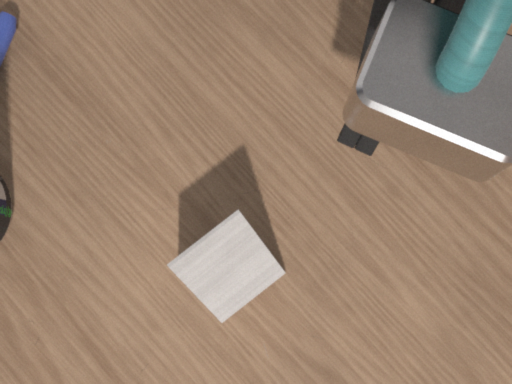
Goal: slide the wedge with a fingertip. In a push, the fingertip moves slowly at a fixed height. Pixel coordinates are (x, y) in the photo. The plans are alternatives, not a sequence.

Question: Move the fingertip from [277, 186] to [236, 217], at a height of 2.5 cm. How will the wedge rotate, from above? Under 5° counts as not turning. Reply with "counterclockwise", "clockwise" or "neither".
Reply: counterclockwise

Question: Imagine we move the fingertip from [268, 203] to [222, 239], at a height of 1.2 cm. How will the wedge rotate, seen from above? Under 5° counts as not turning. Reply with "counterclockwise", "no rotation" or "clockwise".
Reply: counterclockwise
